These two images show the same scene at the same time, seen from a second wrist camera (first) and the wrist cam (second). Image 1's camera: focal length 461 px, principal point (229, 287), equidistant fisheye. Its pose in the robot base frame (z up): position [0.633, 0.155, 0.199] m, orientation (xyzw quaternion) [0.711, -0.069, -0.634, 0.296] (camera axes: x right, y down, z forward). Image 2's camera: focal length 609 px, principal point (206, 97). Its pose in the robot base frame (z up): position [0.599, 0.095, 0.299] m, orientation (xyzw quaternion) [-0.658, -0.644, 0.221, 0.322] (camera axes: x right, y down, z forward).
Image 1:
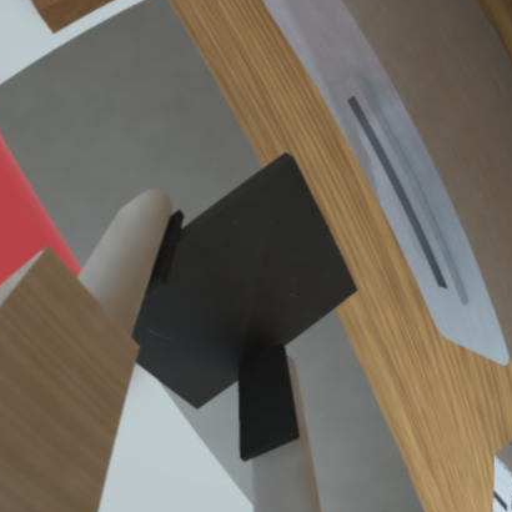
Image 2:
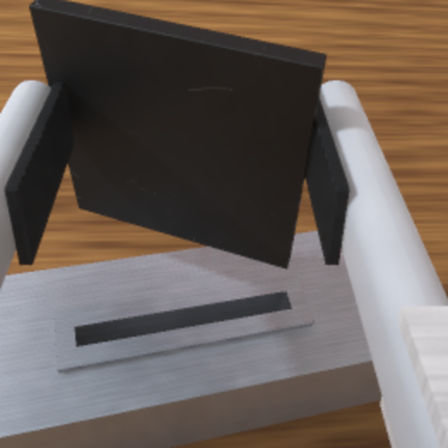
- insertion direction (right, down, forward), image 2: [-0.12, 0.71, 0.70]
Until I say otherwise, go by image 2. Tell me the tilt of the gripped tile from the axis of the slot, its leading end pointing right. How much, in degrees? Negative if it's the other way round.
+7
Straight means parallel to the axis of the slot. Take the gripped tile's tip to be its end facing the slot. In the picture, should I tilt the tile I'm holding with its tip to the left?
Yes
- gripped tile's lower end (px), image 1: (327, 229)
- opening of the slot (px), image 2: (187, 317)
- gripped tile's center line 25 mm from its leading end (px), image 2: (178, 170)
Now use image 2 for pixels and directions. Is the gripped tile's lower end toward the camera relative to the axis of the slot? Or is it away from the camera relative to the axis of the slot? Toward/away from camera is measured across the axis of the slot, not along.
away
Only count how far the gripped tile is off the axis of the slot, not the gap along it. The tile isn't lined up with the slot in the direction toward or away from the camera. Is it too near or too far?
Too far
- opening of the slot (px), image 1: (401, 195)
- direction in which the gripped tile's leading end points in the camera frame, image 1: [0.80, -0.60, -0.03]
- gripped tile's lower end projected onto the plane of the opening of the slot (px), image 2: (175, 269)
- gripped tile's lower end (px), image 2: (181, 231)
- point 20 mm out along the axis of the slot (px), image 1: (341, 231)
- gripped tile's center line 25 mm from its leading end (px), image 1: (258, 281)
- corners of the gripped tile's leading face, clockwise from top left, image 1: (286, 151), (293, 156), (358, 290), (351, 283)
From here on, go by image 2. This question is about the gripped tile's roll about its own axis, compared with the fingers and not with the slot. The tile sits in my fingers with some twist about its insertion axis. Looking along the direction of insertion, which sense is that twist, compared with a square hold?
Clockwise
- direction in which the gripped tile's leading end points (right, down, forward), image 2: [0.00, 0.72, 0.70]
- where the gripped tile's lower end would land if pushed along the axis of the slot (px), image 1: (380, 198)
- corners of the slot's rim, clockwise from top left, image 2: (74, 326), (286, 291), (292, 308), (76, 347)
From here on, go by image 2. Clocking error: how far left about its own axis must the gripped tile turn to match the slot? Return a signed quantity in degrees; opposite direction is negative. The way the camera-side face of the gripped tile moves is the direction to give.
-32
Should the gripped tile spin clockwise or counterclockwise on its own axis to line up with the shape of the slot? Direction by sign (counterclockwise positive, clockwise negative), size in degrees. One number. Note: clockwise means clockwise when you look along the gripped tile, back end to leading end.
+32
